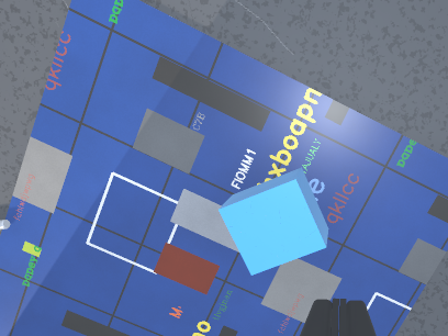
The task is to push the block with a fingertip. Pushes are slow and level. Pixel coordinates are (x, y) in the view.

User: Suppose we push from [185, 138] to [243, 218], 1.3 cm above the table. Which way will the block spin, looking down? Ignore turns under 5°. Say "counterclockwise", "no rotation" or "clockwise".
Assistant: counterclockwise
